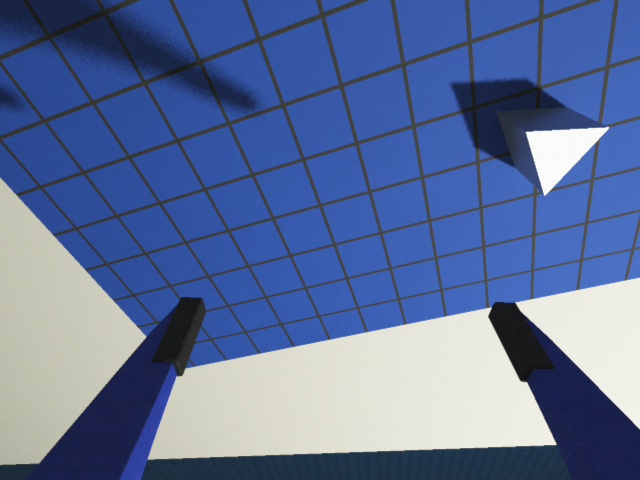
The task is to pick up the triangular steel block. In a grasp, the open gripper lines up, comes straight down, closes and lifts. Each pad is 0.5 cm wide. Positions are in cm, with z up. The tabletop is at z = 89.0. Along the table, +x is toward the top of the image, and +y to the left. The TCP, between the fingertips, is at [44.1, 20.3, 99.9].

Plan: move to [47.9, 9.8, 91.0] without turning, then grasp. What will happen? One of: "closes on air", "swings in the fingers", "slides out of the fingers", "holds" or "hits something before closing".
holds

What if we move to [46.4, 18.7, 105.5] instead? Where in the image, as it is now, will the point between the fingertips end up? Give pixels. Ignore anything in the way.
[447, 436]

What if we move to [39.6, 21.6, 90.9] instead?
[316, 253]

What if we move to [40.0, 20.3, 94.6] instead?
[338, 288]

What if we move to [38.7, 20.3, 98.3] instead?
[340, 360]

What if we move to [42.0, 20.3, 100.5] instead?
[345, 355]

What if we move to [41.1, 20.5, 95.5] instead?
[335, 284]

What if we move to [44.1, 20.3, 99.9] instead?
[347, 306]

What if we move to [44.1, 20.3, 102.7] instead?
[352, 374]
